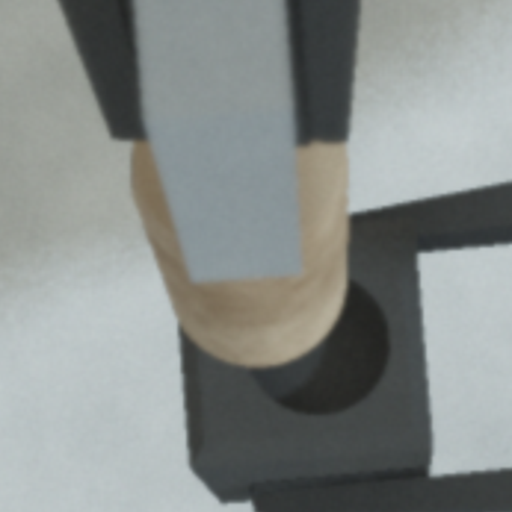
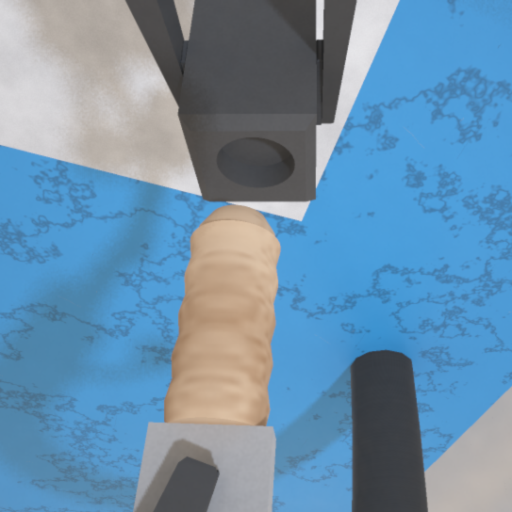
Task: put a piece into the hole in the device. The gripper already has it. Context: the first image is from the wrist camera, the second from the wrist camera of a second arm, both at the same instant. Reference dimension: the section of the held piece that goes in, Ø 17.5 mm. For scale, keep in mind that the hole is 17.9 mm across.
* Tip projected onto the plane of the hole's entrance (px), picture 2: [241, 180]
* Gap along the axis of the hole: 12 mm
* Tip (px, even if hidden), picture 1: [258, 293]
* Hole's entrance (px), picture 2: [255, 164]
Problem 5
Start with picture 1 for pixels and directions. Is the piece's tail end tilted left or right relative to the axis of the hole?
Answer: Right
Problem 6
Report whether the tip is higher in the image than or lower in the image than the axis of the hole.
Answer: Higher
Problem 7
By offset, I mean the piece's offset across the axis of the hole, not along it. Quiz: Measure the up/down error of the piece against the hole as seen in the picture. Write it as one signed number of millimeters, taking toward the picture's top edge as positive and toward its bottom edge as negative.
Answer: +3 mm
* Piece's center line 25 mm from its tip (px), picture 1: [249, 230]
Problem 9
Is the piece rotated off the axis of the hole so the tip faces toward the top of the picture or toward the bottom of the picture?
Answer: Down
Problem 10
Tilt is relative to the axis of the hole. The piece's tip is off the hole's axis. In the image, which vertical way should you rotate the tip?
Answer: Up
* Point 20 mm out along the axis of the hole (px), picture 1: [310, 307]
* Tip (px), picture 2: [238, 221]
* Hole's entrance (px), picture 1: [317, 343]
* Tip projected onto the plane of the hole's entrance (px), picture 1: [266, 315]
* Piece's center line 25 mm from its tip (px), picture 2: [227, 320]
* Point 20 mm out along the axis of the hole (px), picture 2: [251, 238]
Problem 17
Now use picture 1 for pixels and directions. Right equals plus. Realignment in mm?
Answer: 6 mm
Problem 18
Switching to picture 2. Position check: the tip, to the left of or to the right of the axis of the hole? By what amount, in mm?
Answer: Left, 3 mm
